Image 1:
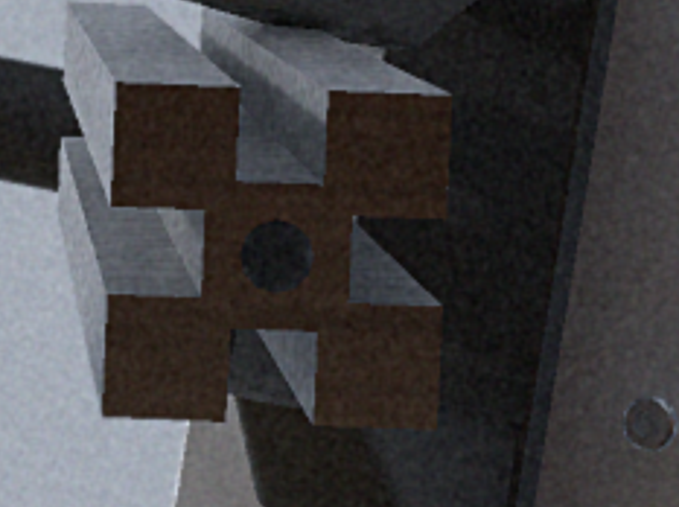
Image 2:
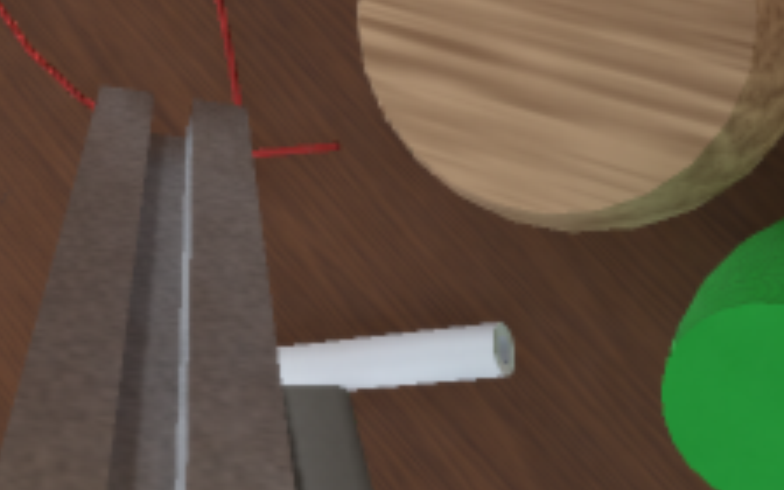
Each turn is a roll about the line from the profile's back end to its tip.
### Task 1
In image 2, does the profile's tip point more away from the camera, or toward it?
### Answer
away
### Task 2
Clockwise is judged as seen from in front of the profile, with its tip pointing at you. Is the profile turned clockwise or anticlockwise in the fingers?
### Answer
anticlockwise
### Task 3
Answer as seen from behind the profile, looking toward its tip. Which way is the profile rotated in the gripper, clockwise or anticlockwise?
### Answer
clockwise
